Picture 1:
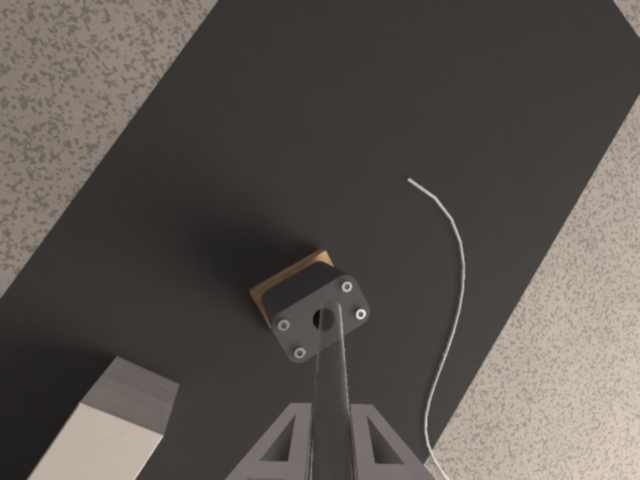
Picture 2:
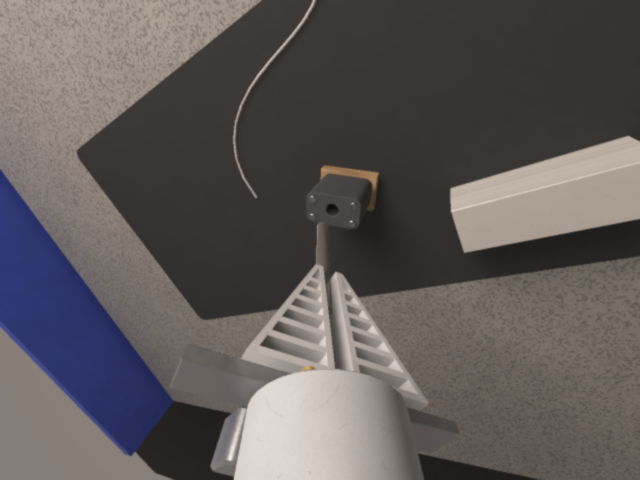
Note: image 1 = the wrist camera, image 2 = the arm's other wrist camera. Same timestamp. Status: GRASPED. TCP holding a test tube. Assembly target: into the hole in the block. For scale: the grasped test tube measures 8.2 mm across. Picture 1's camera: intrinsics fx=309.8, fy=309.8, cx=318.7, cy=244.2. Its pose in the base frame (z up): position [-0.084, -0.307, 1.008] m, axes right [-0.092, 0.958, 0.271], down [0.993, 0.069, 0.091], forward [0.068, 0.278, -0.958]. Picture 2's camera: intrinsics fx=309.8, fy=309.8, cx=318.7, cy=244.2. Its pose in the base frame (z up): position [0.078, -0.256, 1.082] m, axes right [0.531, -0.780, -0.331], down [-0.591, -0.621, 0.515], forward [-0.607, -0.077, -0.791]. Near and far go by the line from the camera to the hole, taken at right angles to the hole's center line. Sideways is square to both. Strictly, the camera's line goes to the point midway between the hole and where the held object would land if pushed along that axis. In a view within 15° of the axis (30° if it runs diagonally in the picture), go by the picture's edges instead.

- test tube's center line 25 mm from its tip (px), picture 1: (330, 342)
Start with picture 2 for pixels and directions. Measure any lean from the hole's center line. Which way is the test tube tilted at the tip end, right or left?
Left
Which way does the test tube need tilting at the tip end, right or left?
Right
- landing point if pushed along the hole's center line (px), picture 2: (327, 218)
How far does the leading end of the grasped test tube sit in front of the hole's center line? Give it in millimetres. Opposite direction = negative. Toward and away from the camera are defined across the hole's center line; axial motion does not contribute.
-8.5
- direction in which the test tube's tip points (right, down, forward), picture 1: [0.03, -0.23, 0.97]
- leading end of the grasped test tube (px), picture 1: (330, 308)
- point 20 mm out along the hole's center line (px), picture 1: (338, 336)
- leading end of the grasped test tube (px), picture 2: (322, 226)
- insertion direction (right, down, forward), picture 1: [-0.27, -0.09, 0.96]
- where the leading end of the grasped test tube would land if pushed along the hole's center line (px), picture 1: (322, 300)
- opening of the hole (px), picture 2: (332, 210)
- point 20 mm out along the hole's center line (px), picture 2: (323, 222)
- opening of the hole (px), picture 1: (323, 319)
